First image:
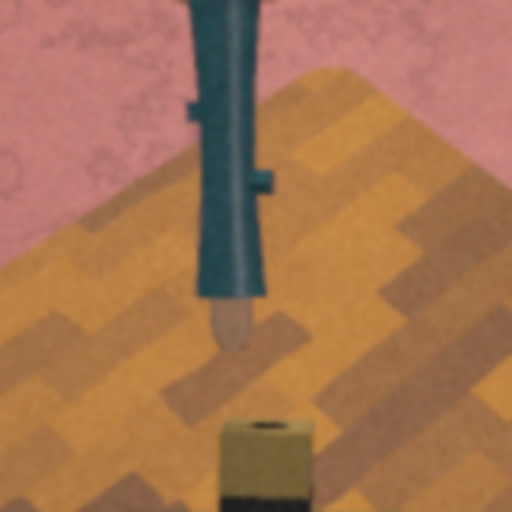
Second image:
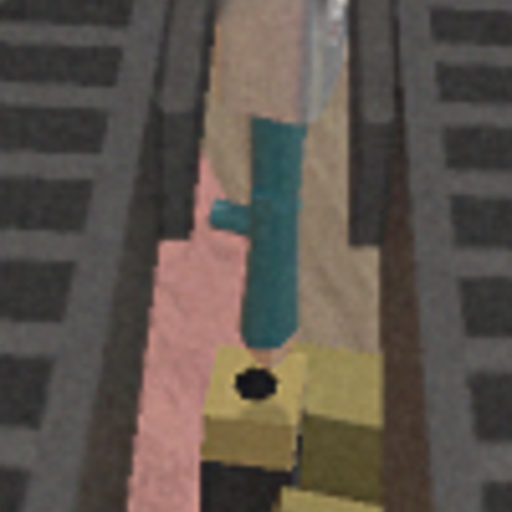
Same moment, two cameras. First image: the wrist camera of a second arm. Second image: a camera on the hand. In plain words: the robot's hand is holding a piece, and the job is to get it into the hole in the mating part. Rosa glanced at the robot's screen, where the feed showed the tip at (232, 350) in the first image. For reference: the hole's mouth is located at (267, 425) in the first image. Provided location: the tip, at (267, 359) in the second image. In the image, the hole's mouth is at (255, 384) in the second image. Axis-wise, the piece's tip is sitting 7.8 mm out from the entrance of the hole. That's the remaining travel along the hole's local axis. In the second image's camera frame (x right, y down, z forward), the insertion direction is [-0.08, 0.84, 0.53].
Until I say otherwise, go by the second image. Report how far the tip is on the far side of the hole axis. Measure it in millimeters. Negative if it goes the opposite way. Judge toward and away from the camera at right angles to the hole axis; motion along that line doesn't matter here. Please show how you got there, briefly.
The second image: tip at (267, 359), hole at (255, 384)
The first image: tip at (232, 350), hole at (267, 425)
Let g be the gap along the axis, d the offset away from the second image's camera, and s the offset to the right in the second image
s ≈ 1.0 mm
In the second image it looks 2.3 mm out along the axis: 0.66 g + 0.75 d = 2.3
In the first image it looks 7.5 mm out along the axis: 0.99 g + 0.01 d - 0.16 s = 7.5
Solving: g = 7.8 mm, d = -3.8 mm
Answer: -3.8

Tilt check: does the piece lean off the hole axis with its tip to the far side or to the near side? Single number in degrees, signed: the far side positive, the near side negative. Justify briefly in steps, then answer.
Tip at (267, 359)
30 mm back along its center line: (278, 123)
If it were straight, that would be at (281, 114)
The difference has a component of 9.1 px to the near side
At about 7.57 px/mm, that's 9.1 / 7.57 = 1.2 mm
Its tail end leans asin(1.2 / 30) = 2° that way, so its tip points to the far side
Answer: 2

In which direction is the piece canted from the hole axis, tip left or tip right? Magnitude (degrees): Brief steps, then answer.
Tip at (267, 359)
30 mm back along its center line: (278, 123)
If it were straight, that would be at (281, 114)
The difference has a component of 2.3 px left
At about 11.76 px/mm, that's 2.3 / 11.76 = 0.2 mm
Its tail end leans asin(0.2 / 30) = 0° that way
Answer: 0 degrees

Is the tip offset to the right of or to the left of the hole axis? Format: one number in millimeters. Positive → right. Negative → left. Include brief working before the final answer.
Tip at (267, 359), hole at (255, 384)
Gap along the axis ≈ 7.8 mm
Pushed straight in, it lands at (265, 415)
Its miss has a component of 10.6 px right
Scale that way ≈ 10.2 px/mm
Offset = 10.6 / 10.2 = 1.0 mm
Answer: 1.0
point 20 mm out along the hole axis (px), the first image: (271, 230)
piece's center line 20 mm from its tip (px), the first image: (227, 151)
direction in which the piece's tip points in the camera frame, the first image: [0.02, 1.00, 0.10]
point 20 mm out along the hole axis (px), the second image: (263, 235)
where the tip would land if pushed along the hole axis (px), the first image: (231, 426)
